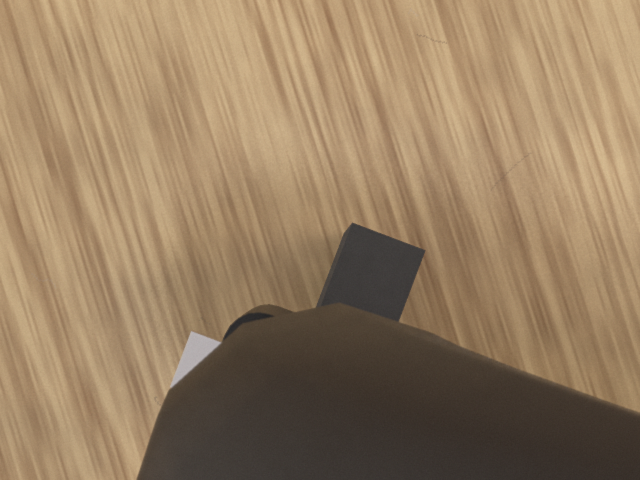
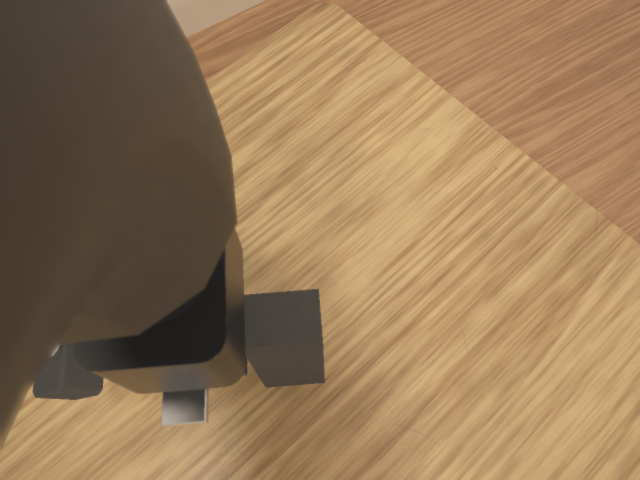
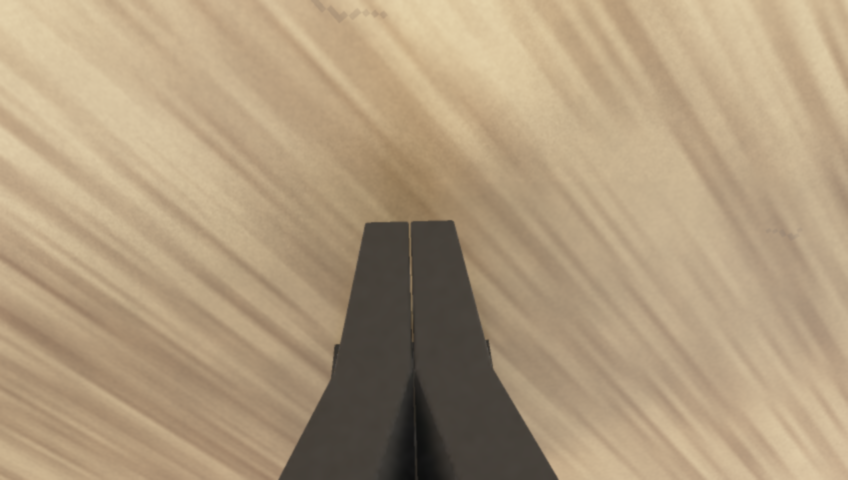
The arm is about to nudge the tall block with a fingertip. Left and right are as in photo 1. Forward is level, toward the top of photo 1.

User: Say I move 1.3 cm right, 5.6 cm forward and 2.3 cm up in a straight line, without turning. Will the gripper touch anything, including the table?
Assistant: Yes.
